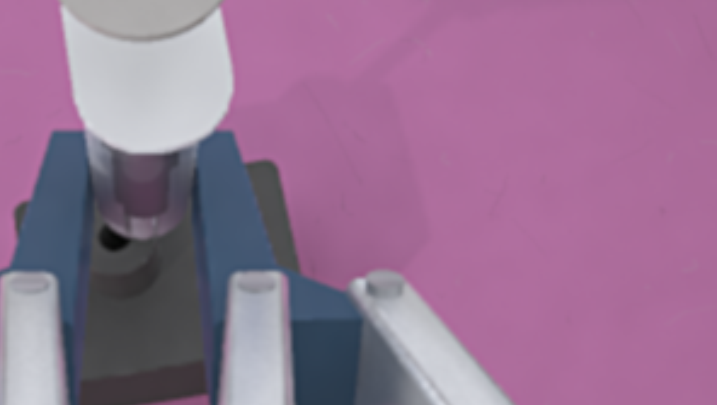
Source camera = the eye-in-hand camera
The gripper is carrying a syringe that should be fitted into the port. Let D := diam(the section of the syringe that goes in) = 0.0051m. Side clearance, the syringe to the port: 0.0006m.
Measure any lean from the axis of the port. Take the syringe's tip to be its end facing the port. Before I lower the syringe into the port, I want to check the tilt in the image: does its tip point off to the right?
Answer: No

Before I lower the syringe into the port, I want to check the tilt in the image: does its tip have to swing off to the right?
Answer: Yes

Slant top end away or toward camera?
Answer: away

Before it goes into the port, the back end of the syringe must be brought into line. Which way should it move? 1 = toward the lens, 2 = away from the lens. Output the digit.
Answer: 2
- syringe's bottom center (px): [142, 228]
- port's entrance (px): [115, 236]
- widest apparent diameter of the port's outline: 34 px
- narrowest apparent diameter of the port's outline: 31 px
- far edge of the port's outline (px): [111, 221]
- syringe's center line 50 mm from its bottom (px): [142, 135]
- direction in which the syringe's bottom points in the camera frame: [0.00, 0.28, 0.96]
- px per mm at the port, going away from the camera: 4.9
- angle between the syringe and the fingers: 41°
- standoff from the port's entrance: 2.1 mm
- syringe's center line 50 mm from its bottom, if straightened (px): [112, 94]
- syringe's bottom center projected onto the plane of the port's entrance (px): [143, 233]
